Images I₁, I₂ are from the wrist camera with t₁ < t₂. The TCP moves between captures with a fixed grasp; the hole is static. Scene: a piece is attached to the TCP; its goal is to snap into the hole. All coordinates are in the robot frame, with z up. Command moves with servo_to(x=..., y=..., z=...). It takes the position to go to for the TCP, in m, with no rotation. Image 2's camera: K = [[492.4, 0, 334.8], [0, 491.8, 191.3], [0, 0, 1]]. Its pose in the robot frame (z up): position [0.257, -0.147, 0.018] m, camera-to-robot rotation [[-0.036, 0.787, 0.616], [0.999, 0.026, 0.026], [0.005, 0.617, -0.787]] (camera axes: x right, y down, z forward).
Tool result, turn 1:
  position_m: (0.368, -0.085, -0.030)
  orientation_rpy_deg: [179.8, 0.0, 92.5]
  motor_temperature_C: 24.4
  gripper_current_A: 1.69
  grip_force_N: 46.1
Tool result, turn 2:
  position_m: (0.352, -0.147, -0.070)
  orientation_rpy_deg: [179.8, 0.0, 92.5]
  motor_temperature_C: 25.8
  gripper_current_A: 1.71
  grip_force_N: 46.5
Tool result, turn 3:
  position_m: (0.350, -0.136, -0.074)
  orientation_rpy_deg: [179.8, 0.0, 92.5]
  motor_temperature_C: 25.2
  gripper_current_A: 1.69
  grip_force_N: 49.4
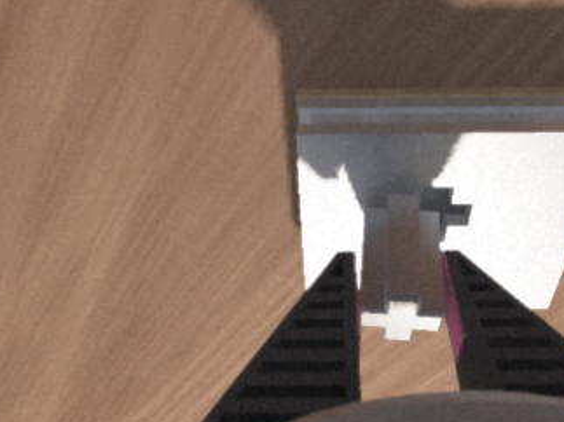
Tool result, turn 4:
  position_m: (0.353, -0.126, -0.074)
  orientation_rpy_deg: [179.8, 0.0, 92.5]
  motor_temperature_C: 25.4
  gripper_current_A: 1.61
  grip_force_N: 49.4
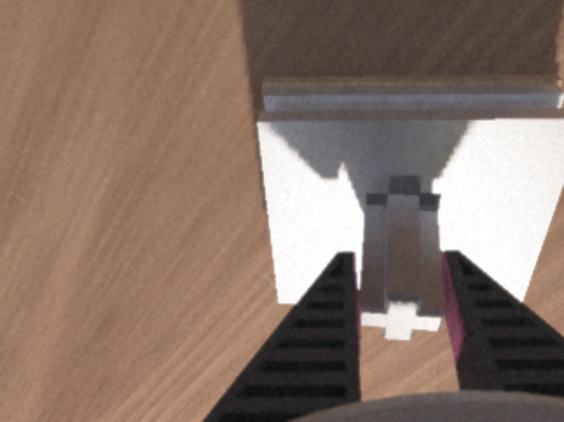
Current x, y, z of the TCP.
(0.353, -0.126, -0.074)

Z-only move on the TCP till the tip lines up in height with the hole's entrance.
servo_to(x=0.353, y=-0.126, z=-0.077)
